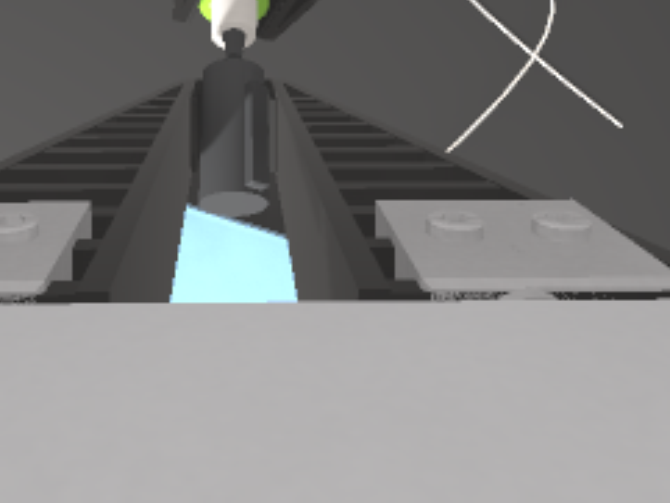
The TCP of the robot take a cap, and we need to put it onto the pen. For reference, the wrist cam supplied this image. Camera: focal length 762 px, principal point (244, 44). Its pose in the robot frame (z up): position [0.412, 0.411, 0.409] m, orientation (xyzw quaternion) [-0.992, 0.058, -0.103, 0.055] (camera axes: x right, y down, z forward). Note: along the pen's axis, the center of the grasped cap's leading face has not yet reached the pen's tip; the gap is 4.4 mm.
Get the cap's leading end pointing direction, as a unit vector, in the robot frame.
[0.19, 0.89, -0.42]

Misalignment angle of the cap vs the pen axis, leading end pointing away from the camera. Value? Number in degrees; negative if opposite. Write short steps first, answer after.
If it were straight, the cap would be seen about 53° from end-on
It's seen about 60° from end-on
Its tail end leans 60 - 53 = 7° away from the camera, so its leading end points towards the camera
Answer: -7

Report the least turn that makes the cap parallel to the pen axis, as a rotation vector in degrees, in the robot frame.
[-7, 1, -1]

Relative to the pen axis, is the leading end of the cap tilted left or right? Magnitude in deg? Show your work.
Leading end at (233, 73)
20 mm back along its center line: (233, 158)
If it were straight, that would be at (233, 152)
The difference has a component of 0.1 px left
At about 4.91 px/mm, that's 0.1 / 4.91 = 0.0 mm
Its tail end leans asin(0.0 / 20) = 0° that way
Answer: 0°

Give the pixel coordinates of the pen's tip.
(234, 57)

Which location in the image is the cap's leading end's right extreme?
(264, 73)

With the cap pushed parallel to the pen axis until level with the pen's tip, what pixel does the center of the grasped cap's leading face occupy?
(233, 57)
